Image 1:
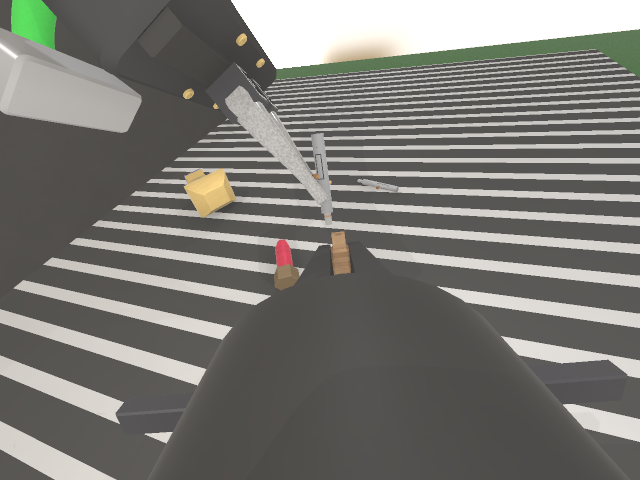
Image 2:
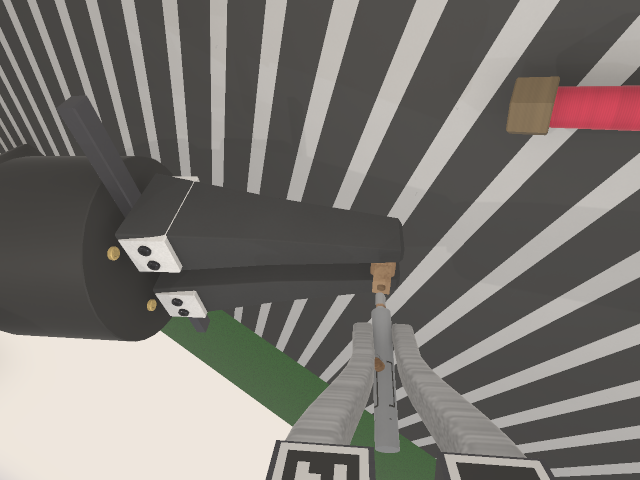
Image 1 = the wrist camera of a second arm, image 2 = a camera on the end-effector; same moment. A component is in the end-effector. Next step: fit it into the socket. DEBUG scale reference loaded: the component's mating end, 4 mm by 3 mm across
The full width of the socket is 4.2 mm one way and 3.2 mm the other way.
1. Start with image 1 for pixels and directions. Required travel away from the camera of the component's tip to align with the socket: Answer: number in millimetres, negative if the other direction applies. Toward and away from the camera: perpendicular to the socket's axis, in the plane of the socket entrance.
0.0
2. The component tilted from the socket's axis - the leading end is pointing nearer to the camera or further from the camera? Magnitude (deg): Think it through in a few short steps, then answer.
If it were straight, the component would be seen about 69° from end-on
It's seen about 75° from end-on
Its tail end leans 75 - 69 = 6° further from the camera, so its leading end points nearer to the camera
=> 6° nearer
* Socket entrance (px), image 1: (338, 234)
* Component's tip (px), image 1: (328, 224)
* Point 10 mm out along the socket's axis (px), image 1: (336, 217)
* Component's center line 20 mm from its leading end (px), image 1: (324, 188)
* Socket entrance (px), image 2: (381, 287)
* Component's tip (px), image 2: (380, 295)
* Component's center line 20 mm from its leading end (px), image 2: (382, 348)
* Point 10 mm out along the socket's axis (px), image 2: (379, 310)
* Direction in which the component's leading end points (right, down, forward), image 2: [0.08, -0.72, 0.69]
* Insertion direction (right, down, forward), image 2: [0.19, -0.72, 0.67]
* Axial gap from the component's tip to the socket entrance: 6.6 mm
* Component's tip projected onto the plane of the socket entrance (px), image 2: (381, 280)
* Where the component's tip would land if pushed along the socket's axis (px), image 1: (330, 235)
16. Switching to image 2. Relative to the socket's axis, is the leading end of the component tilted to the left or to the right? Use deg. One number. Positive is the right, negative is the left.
-6
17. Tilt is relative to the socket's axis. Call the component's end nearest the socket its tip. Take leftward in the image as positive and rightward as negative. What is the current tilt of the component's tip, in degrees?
6°
